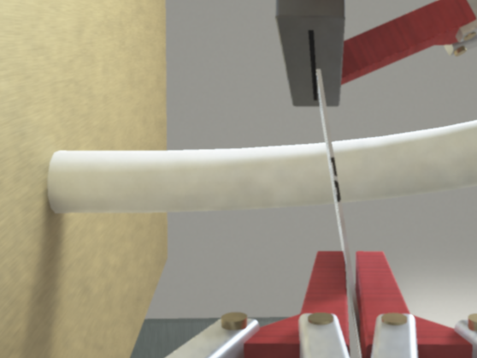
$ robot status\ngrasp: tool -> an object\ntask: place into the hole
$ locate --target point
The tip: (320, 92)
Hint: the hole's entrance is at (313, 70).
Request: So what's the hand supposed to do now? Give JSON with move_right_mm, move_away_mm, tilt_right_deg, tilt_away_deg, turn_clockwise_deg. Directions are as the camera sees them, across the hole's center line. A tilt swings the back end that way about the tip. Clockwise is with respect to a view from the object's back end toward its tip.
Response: {"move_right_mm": -1.8, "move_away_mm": 2.9, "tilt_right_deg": -9, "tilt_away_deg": -6, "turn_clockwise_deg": 1}
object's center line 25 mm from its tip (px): (335, 187)
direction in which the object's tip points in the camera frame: [-0.15, -0.98, 0.09]
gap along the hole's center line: 6.9 mm
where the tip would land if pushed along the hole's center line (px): (320, 67)
